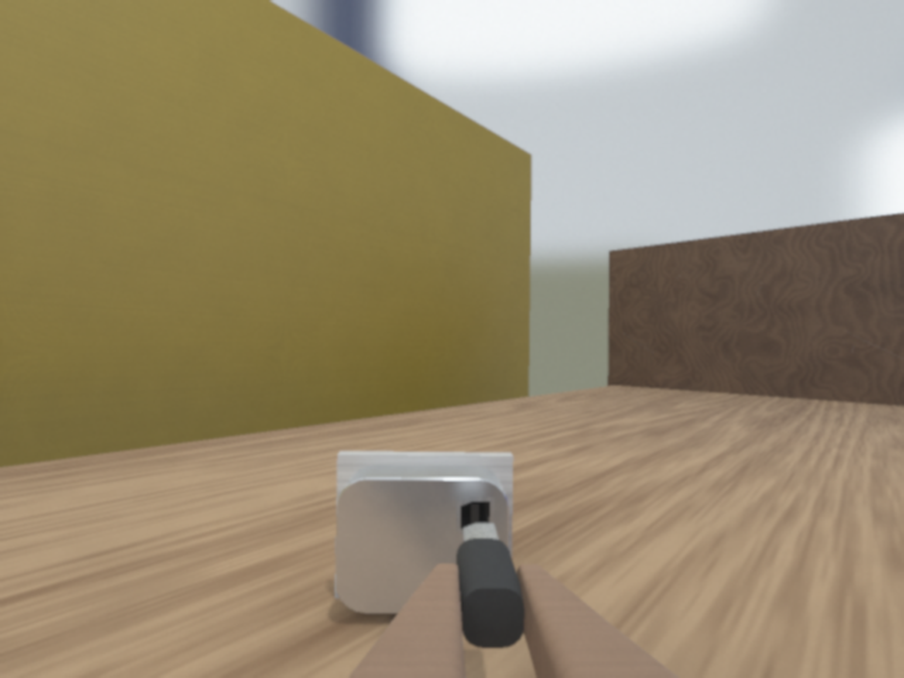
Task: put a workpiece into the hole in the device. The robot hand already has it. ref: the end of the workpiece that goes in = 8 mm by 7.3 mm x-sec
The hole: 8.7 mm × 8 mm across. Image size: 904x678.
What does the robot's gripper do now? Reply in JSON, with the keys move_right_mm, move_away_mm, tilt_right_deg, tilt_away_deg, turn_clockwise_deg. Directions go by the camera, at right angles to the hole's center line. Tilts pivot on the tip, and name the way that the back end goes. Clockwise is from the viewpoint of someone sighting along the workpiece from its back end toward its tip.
{"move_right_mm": 0.2, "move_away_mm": -0.2, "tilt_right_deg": 0, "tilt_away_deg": 0, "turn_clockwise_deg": 0}
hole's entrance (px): (475, 517)
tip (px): (478, 539)
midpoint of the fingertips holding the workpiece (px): (487, 587)
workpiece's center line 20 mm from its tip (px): (486, 582)
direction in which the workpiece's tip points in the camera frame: [-0.02, 0.01, 1.00]
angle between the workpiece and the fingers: 0.1 degrees
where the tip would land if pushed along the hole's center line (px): (474, 518)
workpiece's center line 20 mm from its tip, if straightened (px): (486, 582)
